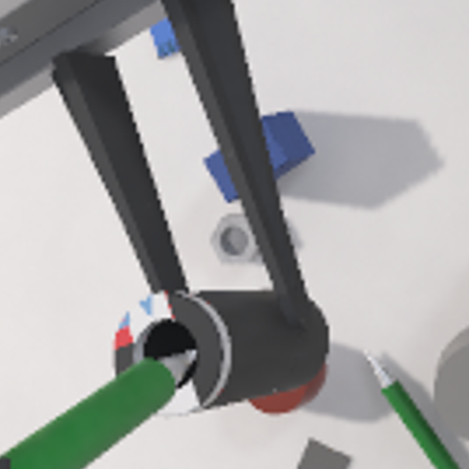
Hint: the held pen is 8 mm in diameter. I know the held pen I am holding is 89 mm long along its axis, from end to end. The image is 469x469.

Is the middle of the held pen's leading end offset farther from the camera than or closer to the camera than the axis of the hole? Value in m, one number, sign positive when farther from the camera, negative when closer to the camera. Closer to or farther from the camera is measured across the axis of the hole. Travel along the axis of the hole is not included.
-0.0068

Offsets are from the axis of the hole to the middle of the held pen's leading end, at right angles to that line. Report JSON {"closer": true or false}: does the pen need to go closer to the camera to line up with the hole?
{"closer": false}

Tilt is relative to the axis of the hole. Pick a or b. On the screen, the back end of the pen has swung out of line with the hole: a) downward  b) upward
a
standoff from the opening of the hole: 0.0024 m
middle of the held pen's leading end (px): (194, 352)
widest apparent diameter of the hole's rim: 73 px
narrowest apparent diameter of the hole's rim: 64 px
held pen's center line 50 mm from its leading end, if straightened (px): (25, 375)
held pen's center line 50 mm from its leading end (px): (46, 460)
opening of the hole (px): (165, 355)
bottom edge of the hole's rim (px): (169, 392)
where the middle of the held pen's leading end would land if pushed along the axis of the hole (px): (201, 352)
